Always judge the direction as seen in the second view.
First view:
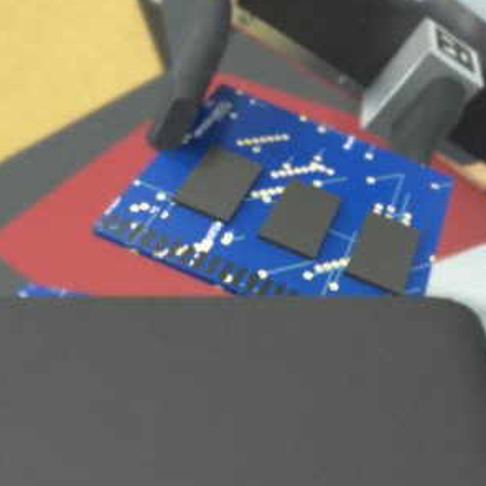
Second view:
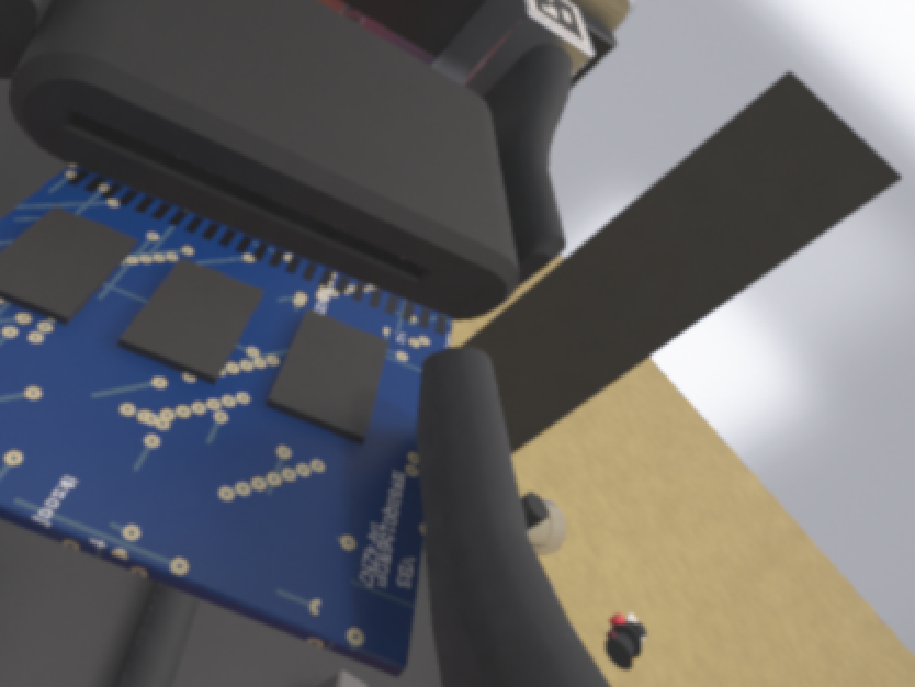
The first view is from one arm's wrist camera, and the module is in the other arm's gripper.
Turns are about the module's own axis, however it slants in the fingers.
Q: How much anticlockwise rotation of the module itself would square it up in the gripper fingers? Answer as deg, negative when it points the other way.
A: 19.0
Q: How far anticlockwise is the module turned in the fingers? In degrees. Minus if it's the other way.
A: -19.0
